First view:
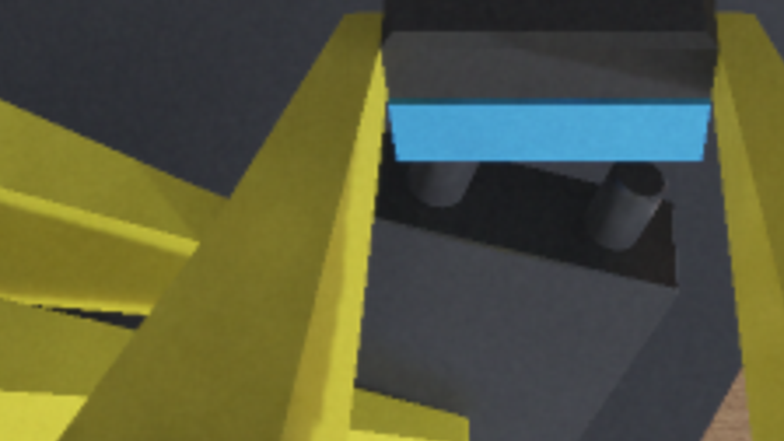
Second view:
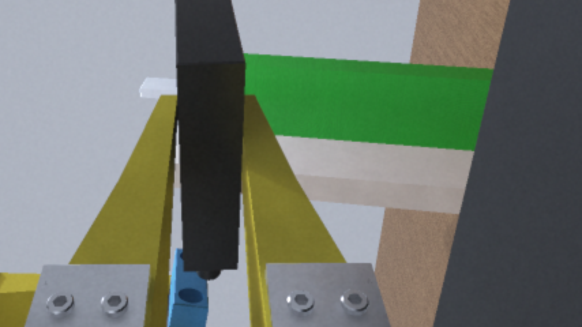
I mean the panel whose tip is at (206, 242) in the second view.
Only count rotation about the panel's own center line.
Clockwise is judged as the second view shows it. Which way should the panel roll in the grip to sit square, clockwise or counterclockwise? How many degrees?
clockwise, 3.2 degrees
